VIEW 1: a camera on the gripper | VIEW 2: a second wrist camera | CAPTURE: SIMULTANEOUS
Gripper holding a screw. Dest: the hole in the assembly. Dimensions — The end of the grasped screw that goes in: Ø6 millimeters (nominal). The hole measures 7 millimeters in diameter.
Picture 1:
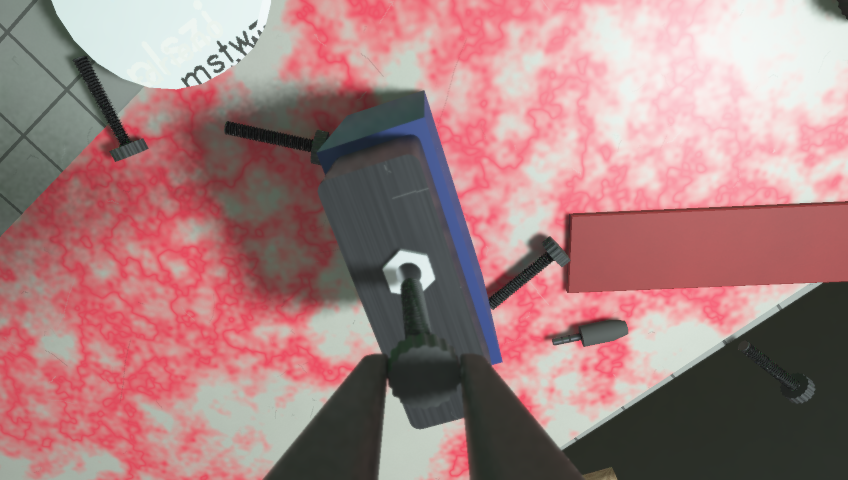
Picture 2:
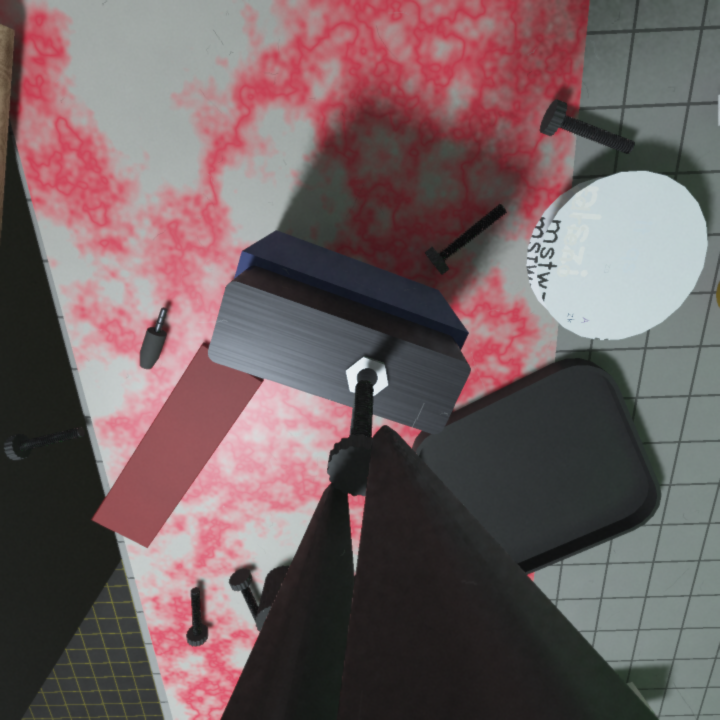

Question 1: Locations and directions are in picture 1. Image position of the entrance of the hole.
[408, 274]
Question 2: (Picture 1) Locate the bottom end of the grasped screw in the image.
[411, 287]
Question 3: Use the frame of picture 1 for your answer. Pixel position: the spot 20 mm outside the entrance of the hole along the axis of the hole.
[406, 307]
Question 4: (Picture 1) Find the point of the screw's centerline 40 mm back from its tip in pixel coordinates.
[423, 372]
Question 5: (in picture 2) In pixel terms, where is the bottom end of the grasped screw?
[364, 387]
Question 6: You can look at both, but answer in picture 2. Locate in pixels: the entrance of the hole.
[367, 378]
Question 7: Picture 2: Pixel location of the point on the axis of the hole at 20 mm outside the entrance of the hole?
[368, 404]
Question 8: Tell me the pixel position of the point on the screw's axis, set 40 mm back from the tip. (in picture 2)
[358, 467]
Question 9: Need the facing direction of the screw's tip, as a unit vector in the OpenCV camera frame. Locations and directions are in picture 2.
[0.05, -0.41, 0.91]
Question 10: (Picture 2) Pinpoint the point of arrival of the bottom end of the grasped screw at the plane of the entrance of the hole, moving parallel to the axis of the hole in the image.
[364, 378]
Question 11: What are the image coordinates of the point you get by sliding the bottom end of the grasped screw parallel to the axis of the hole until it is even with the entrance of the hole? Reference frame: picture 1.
[411, 276]
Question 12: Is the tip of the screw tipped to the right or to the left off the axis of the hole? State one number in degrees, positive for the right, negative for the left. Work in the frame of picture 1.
-5
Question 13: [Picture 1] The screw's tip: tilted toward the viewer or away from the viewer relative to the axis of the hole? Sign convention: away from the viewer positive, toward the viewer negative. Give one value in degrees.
1
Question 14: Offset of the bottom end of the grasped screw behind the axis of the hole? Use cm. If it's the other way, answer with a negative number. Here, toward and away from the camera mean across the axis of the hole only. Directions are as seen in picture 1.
0.05
